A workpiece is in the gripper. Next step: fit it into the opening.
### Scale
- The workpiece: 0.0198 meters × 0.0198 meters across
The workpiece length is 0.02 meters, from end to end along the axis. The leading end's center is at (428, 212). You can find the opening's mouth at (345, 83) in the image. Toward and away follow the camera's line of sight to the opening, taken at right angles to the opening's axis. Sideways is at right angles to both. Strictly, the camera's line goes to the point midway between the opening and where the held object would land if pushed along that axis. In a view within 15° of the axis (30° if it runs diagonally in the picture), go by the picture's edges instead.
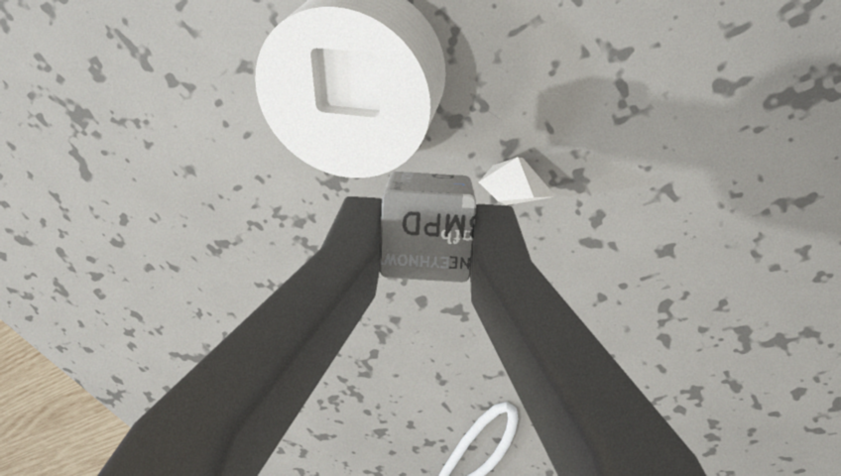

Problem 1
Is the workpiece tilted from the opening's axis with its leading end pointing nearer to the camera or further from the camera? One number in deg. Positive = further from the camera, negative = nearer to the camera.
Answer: 22

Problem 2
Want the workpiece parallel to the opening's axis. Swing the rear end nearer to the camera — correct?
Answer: No

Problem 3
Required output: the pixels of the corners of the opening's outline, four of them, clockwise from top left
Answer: (309, 47), (377, 52), (380, 118), (316, 111)

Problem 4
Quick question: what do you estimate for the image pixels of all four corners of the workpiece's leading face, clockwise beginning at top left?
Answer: (389, 170), (472, 175), (466, 253), (386, 249)

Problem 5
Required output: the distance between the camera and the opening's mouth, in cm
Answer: 20.3 cm

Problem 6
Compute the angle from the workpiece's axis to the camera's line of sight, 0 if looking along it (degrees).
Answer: 15

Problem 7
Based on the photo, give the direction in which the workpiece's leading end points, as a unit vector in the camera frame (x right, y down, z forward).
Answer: [0.02, -0.29, 0.96]

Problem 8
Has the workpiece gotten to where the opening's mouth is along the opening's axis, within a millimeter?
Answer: No

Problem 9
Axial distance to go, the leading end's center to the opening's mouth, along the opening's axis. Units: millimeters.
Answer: 50 mm

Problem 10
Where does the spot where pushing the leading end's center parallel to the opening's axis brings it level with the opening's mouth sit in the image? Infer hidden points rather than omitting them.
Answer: (461, 122)

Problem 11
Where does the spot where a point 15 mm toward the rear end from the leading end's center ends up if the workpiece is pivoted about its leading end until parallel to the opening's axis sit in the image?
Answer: (415, 249)

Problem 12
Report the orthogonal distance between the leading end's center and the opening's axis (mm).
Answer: 37

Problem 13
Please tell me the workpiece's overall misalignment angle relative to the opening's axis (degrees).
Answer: 22
